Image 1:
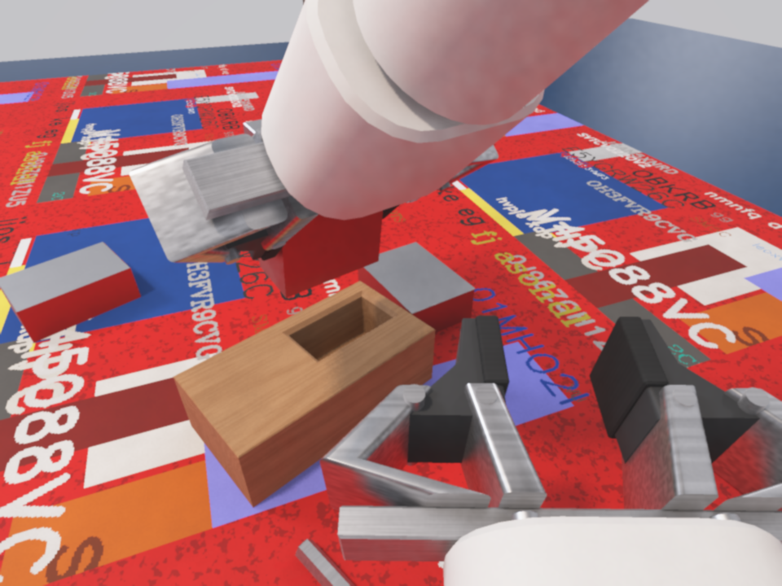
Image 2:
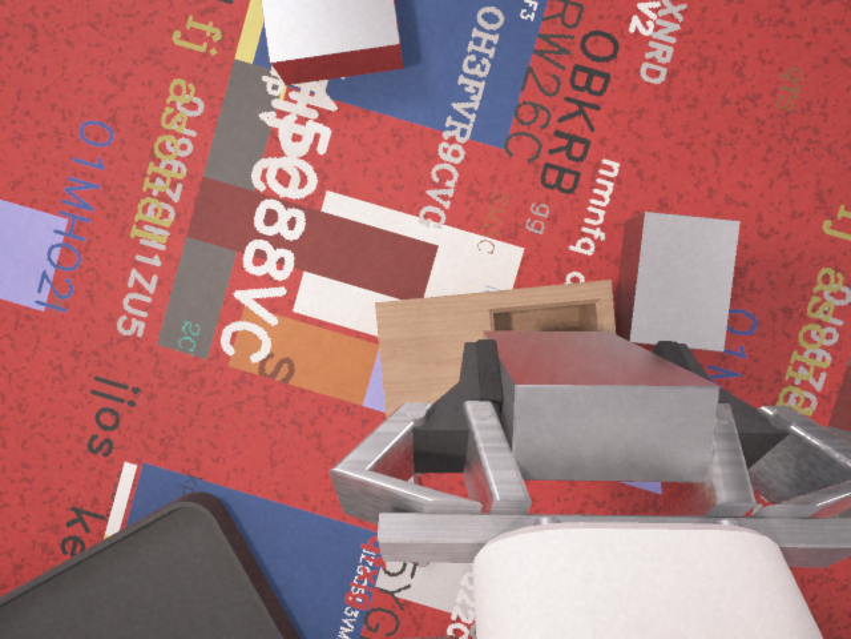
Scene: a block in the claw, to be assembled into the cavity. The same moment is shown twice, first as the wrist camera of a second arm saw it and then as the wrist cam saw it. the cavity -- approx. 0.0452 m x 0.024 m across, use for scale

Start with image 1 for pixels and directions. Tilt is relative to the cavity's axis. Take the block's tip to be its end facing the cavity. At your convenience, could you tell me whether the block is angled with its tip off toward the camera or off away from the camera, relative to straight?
Away
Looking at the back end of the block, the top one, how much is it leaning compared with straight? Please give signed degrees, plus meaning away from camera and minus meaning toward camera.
-6.6°
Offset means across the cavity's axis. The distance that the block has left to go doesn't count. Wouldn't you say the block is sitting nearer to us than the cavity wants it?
Yes
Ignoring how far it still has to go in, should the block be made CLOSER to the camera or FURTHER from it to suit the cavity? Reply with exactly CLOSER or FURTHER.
FURTHER
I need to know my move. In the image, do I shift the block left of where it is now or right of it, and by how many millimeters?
Right of it, 7.1 mm
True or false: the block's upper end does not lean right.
false
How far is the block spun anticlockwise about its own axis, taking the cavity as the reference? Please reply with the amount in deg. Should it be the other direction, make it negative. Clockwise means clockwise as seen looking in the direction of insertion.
-5.9
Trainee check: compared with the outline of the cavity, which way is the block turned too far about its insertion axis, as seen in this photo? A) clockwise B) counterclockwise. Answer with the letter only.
A
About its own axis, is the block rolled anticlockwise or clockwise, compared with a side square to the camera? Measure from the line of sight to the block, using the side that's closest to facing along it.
Anticlockwise
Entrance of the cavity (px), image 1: (341, 323)
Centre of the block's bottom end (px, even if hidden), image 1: (320, 264)
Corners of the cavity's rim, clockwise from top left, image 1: (288, 332), (361, 293), (393, 314), (318, 358)
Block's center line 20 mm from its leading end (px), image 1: (320, 224)
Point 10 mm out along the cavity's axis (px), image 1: (340, 306)
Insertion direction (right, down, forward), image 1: [0.00, 0.80, 0.59]
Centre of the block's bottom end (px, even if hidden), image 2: (544, 362)
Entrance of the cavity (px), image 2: (547, 335)
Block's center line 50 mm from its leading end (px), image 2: (596, 416)
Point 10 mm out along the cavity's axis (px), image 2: (553, 337)
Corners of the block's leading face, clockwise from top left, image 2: (484, 331), (607, 332), (603, 391), (482, 390)
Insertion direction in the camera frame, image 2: [0.02, -0.03, 1.00]
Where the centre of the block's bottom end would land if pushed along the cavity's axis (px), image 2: (520, 350)
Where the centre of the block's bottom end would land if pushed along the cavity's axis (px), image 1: (328, 340)
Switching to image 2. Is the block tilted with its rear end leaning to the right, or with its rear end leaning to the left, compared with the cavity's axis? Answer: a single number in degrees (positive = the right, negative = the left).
0.3
